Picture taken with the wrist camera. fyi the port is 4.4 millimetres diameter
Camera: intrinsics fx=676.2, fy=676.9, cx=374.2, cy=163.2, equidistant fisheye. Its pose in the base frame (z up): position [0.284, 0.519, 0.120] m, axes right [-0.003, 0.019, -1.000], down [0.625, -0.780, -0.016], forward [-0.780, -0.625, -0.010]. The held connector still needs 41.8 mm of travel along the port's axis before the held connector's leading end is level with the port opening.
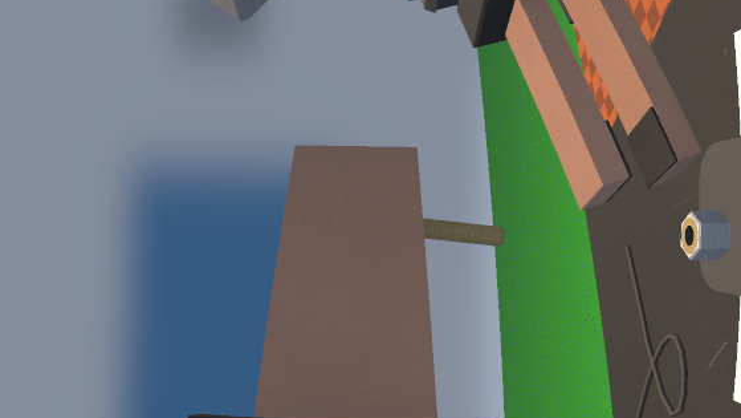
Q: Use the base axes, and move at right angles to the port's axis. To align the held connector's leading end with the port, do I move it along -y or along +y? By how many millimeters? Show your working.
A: Move down in the image ≈ 0.1 mm, along [0.70, -0.71, 0.00]
Move farther from the camera ≈ 0.1 mm, along [-0.71, -0.70, 0.00]
y: 0.1 × -0.71 + 0.1 × -0.7 = -0.1 mm
Answer: -y, 0.1 mm
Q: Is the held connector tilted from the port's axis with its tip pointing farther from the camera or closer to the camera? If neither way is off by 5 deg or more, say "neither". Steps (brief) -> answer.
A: Tip at (503, 237)
10 mm back along its center line: (454, 231)
If it were straight, that would be at (454, 236)
The difference has a component of 0.2 px farther from the camera
At about 0.64 px/mm, that's 0.2 / 0.64 = 0.3 mm
Its rear end leans asin(0.3 / 10) = 2° that way, so its tip points closer to the camera
Answer: neither
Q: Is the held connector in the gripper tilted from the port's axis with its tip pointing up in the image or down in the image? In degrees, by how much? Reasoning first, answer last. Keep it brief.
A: Tip at (503, 237)
10 mm back along its center line: (454, 231)
If it were straight, that would be at (454, 236)
The difference has a component of 5.2 px up in the image
At about 5.01 px/mm, that's 5.2 / 5.01 = 1.0 mm
Its rear end leans asin(1.0 / 10) = 6° that way, so its tip points down in the image
Answer: down, 6 deg
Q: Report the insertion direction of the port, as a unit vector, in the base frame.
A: [0.00, 0.00, -1.00]
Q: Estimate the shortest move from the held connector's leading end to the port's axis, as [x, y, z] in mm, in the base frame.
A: [0.0, -0.1, 0.0]
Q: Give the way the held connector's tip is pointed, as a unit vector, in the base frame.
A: [0.09, -0.05, -0.99]
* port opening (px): (689, 235)
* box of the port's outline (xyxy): [685, 225, 694, 246]
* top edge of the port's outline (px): (689, 225)
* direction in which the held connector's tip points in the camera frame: [0.99, 0.12, -0.03]
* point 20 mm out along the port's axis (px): (605, 236)
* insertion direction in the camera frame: [1.00, 0.02, 0.01]
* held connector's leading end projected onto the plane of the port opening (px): (689, 235)
